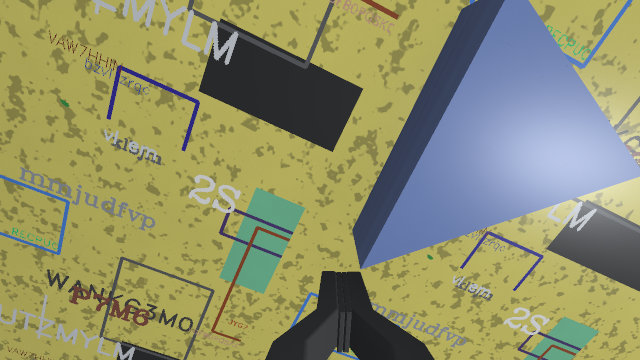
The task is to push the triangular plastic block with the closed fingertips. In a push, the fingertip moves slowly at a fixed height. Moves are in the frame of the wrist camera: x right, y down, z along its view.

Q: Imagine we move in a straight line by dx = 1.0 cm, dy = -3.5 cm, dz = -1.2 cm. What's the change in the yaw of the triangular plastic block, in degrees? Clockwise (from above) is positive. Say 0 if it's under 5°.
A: 13
